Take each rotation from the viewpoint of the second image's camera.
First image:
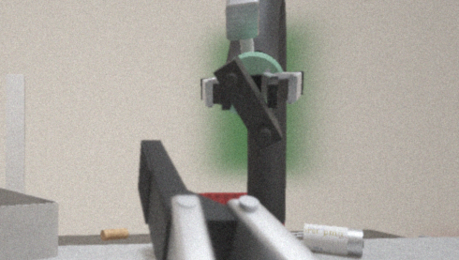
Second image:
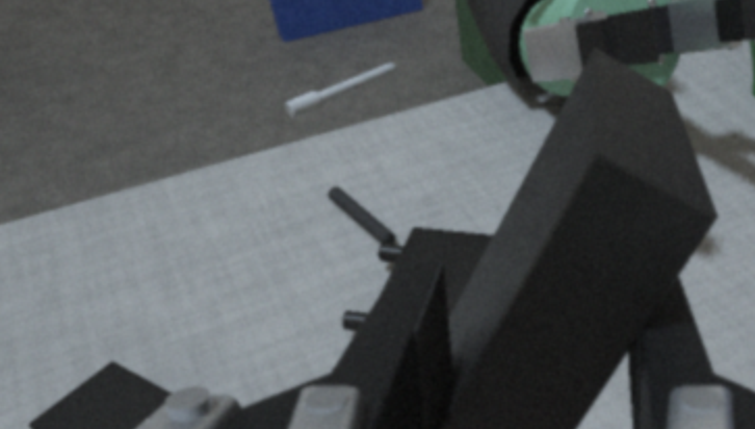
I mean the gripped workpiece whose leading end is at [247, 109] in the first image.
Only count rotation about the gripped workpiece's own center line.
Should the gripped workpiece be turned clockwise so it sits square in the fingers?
No
